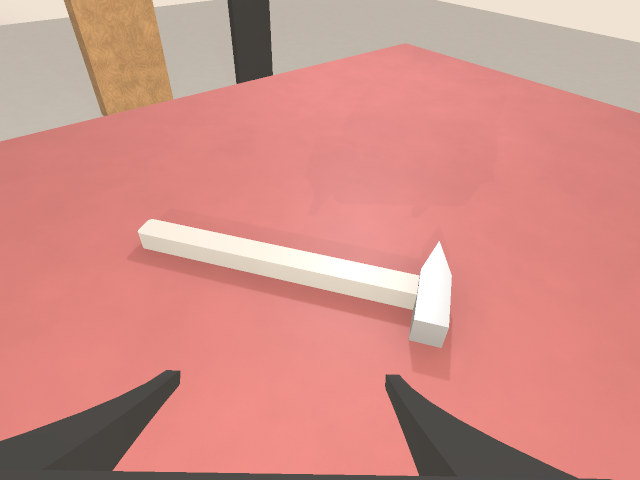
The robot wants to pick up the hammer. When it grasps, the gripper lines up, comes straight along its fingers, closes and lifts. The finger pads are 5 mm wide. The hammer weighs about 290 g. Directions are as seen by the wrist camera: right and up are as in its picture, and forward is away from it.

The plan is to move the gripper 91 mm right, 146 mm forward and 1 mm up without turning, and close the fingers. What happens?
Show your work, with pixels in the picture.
Open fingertips: [381, 304] and [481, 306]
Their height above the table: 9 mm
Way in: clear.
The fingers overlap it by 23 mm from their tips.
Width at the pads: 27 mm
Once gripped, the pads press on it head-on.
Weight: about 290 g
Center of mass: [406, 290]
The pads can hold that.
Answer: It's held firmly, and lifts cleanly.

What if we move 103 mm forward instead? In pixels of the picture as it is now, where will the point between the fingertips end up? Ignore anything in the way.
[298, 319]

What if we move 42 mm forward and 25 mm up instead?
[291, 291]

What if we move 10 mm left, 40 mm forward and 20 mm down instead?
[267, 392]
